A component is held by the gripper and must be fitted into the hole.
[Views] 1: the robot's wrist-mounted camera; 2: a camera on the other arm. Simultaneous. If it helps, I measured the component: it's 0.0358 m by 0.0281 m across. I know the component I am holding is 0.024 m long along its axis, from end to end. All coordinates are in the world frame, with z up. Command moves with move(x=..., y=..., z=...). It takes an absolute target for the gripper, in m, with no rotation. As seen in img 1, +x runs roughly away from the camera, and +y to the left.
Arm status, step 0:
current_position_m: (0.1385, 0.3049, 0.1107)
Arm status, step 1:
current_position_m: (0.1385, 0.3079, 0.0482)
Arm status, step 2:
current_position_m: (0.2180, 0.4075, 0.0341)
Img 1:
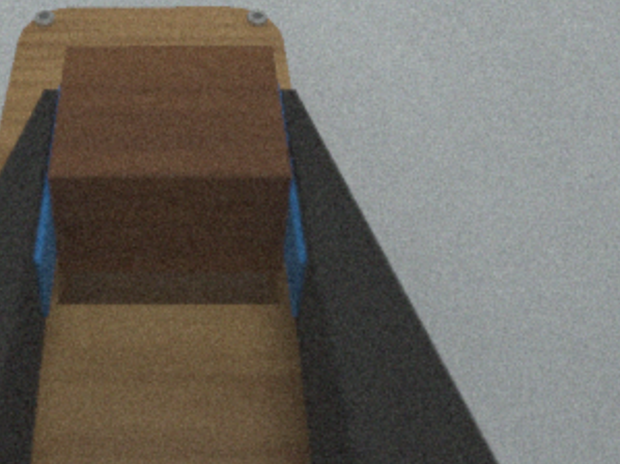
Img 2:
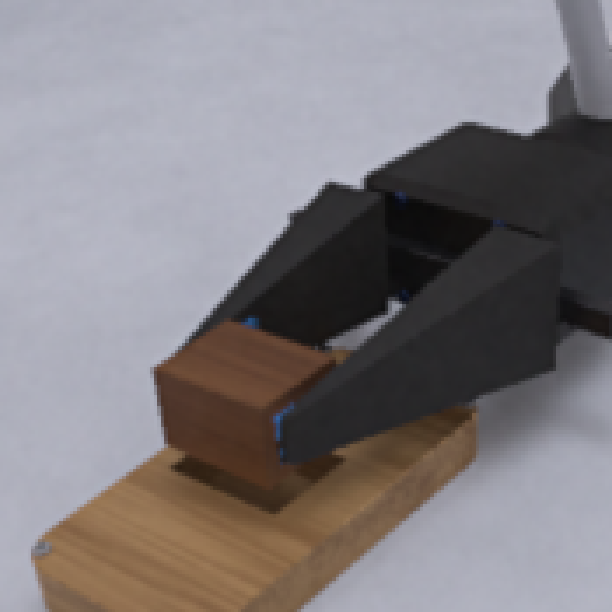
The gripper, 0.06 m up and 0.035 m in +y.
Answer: move(x=0.2180, y=0.4425, z=0.0941)
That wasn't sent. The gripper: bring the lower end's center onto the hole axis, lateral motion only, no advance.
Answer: move(x=0.2177, y=0.4078, z=0.0341)
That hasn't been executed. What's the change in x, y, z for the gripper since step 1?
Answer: (0.0795, 0.0996, -0.0141)
